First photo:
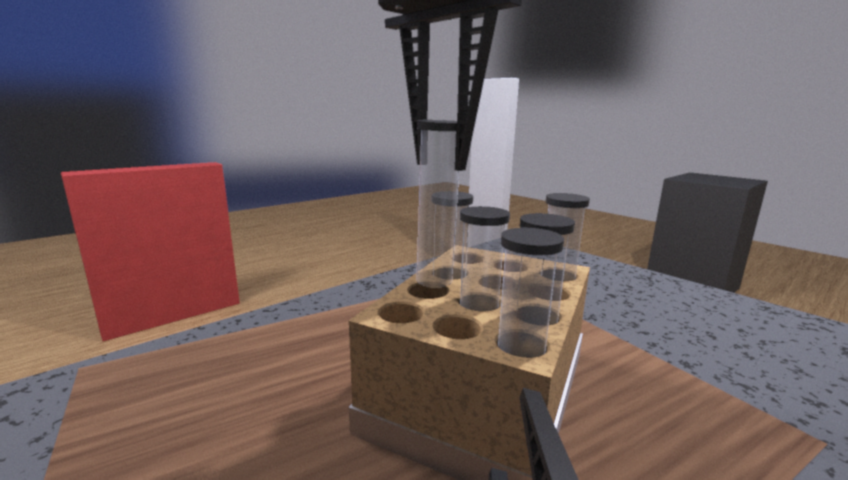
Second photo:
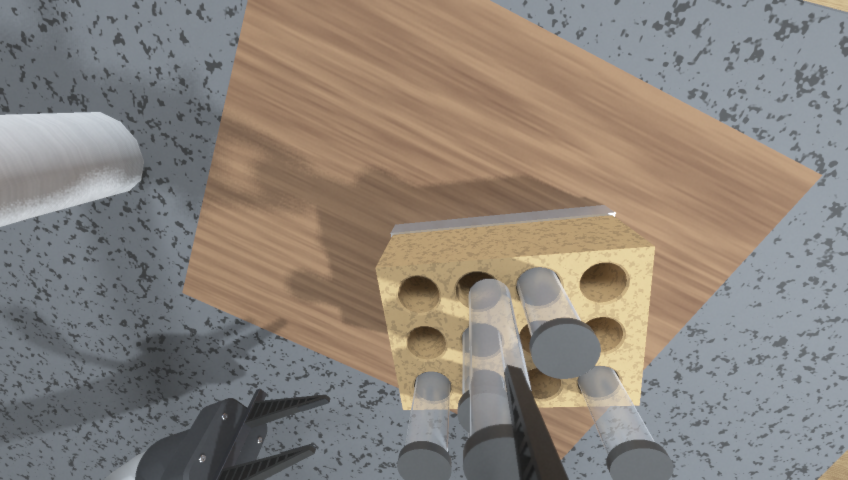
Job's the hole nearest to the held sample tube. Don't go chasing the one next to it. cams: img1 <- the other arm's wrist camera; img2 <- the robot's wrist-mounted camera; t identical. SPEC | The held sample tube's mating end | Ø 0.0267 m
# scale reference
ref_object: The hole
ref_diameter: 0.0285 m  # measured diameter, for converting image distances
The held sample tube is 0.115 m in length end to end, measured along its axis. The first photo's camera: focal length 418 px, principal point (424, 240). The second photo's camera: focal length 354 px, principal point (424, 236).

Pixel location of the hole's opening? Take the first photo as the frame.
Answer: (428, 289)
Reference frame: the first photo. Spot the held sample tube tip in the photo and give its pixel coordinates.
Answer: (434, 281)
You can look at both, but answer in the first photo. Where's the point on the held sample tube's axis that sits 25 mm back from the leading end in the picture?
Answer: (435, 249)
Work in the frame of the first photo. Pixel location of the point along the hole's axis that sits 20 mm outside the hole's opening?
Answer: (428, 264)
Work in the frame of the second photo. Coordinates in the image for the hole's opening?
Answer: (477, 292)
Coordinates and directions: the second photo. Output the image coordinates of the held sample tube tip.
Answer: (489, 296)
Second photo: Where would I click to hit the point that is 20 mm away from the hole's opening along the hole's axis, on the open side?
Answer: (478, 308)
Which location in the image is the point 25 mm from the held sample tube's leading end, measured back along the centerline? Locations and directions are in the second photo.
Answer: (491, 318)
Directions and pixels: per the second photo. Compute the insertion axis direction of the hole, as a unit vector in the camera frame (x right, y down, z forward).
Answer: [0.10, -0.35, 0.93]
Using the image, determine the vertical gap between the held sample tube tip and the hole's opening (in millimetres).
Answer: 4.3 mm
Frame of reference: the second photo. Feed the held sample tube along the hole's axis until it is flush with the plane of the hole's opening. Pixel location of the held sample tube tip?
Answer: (488, 292)
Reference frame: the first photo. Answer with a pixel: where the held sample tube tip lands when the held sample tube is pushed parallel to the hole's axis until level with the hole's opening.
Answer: (434, 286)
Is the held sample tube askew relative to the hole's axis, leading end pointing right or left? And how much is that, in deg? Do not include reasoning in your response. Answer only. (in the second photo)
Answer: Right, 1°
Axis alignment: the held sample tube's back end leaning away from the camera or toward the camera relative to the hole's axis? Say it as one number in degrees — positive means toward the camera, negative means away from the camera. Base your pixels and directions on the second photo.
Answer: -2
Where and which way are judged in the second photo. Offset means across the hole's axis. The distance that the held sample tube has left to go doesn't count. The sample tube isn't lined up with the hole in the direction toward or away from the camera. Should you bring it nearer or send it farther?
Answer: Nearer
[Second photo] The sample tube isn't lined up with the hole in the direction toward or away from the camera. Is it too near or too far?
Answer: Too far
